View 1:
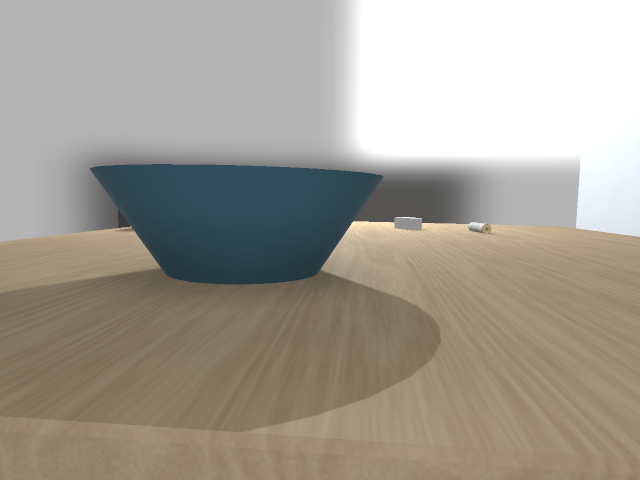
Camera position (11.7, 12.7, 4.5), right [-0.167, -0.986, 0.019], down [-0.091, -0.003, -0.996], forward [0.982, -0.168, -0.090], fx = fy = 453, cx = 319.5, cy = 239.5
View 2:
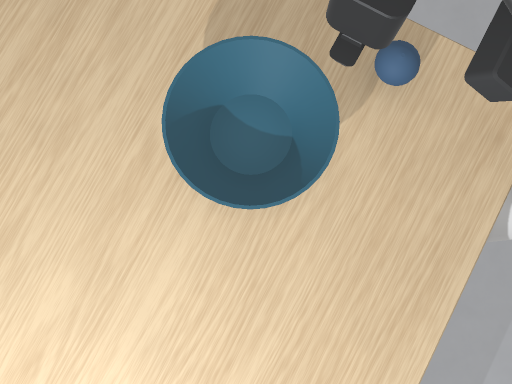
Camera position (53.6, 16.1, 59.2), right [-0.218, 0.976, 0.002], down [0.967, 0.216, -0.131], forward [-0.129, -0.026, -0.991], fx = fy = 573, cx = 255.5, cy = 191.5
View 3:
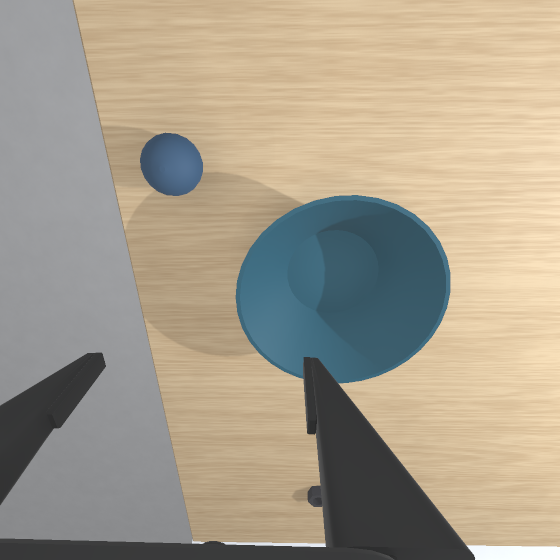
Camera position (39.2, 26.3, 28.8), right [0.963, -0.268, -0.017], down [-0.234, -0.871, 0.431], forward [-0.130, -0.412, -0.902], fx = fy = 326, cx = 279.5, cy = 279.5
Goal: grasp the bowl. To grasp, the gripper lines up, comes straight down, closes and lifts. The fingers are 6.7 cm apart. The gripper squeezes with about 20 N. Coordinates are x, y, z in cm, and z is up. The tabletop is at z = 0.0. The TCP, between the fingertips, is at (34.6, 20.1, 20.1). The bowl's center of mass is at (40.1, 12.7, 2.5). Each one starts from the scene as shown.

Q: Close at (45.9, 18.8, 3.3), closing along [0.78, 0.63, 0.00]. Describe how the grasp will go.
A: It swings in the fingers, since they grip too far from its center of mass.

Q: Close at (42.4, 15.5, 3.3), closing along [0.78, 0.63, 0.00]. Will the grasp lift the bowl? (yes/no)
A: no

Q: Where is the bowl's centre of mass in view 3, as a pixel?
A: (335, 283)

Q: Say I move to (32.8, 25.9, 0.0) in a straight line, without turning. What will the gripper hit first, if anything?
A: The ball

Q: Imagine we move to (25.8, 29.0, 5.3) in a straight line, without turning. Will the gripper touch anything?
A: No
